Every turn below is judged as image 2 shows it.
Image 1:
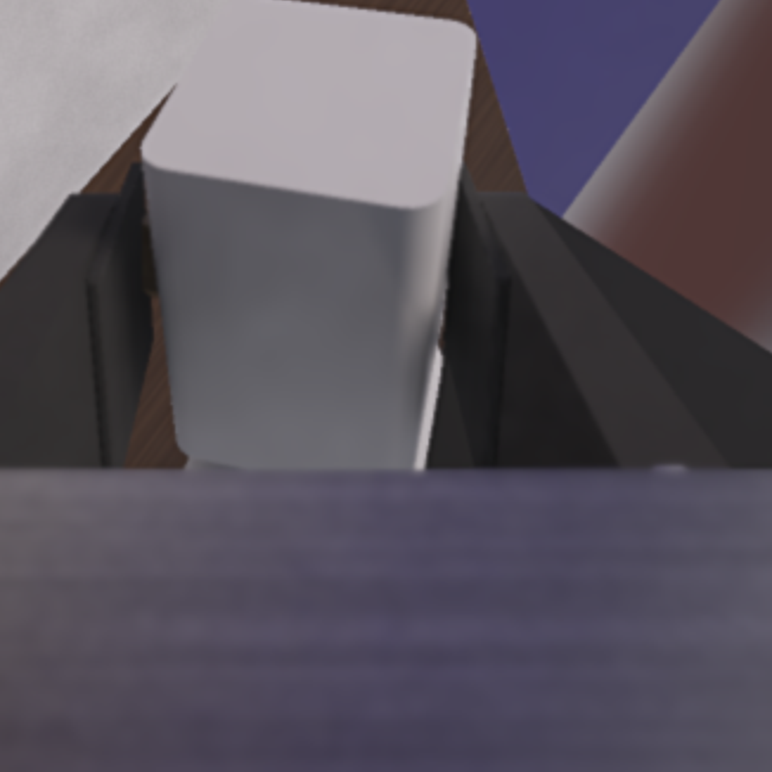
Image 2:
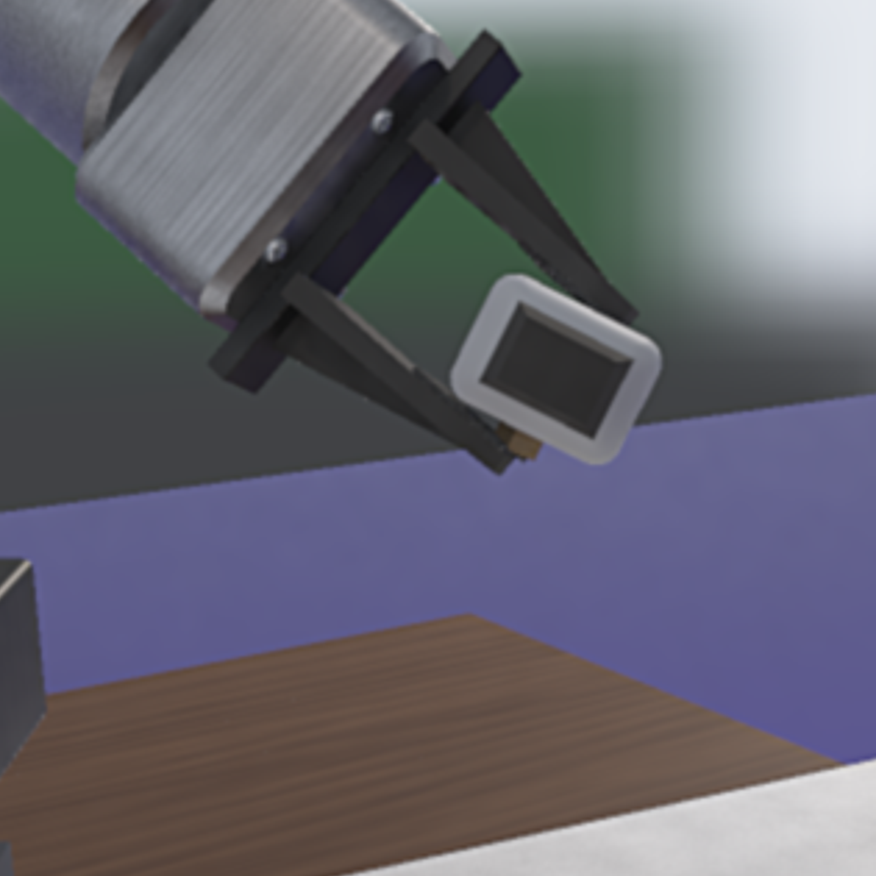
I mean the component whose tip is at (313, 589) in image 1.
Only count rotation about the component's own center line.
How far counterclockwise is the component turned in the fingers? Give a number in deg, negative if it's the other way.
14.0
